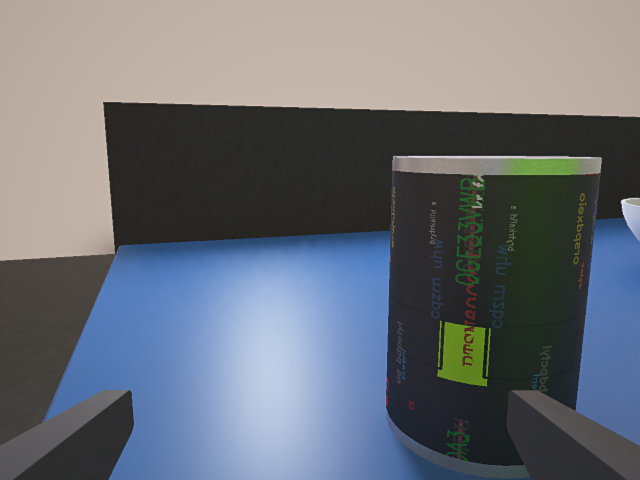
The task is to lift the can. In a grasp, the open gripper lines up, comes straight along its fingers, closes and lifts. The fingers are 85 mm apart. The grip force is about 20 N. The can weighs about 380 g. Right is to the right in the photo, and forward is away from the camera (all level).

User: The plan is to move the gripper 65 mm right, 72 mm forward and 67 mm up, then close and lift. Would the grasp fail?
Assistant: Yes

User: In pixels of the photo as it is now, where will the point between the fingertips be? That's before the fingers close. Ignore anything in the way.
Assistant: (507, 123)

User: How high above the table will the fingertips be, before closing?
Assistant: 122 mm
